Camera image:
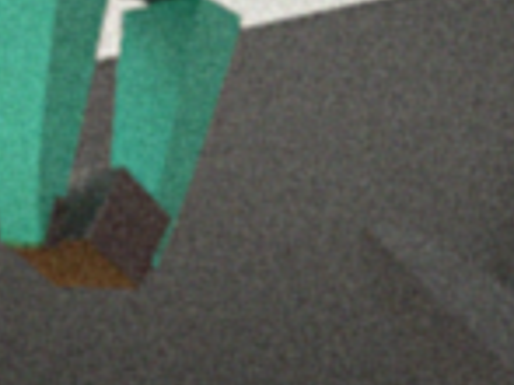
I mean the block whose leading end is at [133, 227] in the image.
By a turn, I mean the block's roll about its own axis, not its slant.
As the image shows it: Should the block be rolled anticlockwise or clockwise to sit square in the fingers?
Anticlockwise
